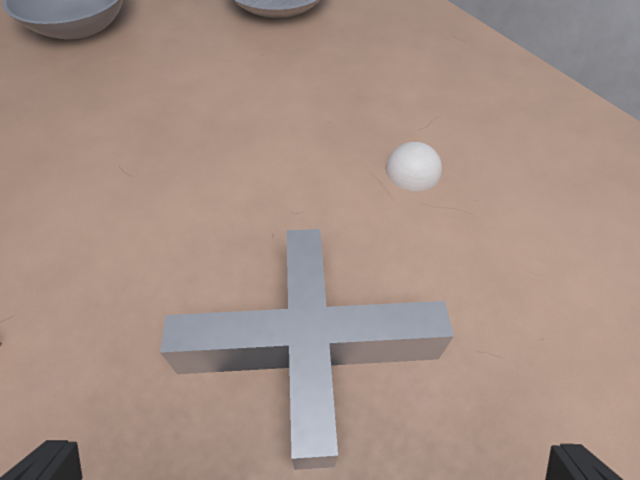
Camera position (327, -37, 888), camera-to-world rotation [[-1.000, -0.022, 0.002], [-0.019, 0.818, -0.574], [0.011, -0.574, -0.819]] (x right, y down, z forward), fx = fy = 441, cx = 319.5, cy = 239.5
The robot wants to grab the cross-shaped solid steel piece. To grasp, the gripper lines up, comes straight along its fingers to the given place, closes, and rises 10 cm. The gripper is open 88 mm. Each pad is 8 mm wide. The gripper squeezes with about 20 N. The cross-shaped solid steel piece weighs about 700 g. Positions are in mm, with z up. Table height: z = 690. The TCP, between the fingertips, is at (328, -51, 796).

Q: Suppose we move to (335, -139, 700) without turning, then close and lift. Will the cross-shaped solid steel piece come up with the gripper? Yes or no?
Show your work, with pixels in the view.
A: Open fingertips: (213, 289) and (396, 291)
Their height above the table: 10 mm
Way in: a finger hits the cross-shaped solid steel piece at (185, 326).
Answer: No

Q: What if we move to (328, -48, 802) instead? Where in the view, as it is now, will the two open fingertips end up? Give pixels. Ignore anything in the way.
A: (60, 474) and (567, 477)

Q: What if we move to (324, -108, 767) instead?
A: (191, 274) and (470, 277)

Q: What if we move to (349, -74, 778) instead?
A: (59, 368) and (408, 371)

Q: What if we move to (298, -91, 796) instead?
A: (259, 276) and (623, 280)

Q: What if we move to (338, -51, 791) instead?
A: (41, 461) and (486, 464)
